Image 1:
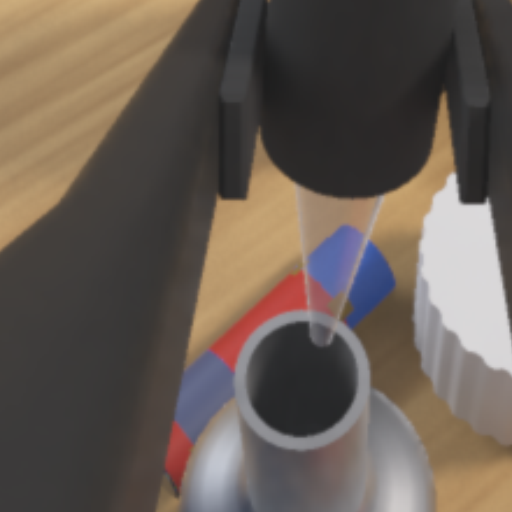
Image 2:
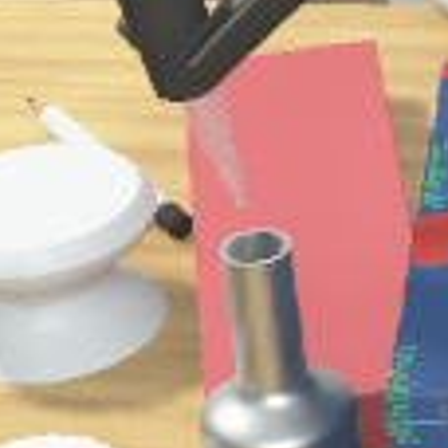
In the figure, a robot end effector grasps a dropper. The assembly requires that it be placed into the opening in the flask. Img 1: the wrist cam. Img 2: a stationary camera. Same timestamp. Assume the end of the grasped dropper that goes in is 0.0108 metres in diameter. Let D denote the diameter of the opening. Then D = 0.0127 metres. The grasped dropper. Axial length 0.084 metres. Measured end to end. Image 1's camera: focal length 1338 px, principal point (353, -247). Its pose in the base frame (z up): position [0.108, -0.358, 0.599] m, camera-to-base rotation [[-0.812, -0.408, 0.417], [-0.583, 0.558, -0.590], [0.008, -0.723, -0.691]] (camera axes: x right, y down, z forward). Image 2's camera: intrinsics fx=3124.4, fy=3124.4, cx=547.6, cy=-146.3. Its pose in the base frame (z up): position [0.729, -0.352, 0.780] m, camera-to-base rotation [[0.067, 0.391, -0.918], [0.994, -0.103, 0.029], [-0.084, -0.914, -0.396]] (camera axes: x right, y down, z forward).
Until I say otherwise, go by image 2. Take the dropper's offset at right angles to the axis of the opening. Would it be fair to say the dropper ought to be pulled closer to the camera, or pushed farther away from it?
pulled

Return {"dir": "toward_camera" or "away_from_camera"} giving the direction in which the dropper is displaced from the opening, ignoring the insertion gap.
{"dir": "away_from_camera"}

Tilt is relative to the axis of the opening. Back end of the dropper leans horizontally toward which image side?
Left

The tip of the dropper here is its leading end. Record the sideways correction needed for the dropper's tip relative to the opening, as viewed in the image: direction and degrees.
Left, 12°

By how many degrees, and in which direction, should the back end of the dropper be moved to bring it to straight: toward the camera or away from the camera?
2°, away from the camera

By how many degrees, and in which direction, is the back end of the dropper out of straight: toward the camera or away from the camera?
2°, toward the camera

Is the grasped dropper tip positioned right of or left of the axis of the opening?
left

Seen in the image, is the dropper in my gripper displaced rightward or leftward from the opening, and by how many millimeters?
Leftward, 1.3 mm

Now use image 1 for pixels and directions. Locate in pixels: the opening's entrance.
(302, 377)

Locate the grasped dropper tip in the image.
(321, 337)

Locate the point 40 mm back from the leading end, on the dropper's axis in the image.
(354, 68)

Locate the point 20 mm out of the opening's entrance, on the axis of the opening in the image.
(298, 298)

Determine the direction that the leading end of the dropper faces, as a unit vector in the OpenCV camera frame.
[-0.09, 0.84, 0.53]

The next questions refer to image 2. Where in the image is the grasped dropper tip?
(242, 202)

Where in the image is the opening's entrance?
(255, 247)

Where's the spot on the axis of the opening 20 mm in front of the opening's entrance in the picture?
(244, 165)

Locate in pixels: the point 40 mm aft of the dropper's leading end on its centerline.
(179, 47)

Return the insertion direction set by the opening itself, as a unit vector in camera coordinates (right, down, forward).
[0.08, 0.91, 0.40]

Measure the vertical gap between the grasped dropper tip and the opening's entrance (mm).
10.1 mm

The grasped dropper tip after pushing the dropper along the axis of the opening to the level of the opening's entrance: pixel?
(248, 244)

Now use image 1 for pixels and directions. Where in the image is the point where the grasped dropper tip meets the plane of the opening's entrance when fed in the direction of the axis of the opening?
(322, 375)
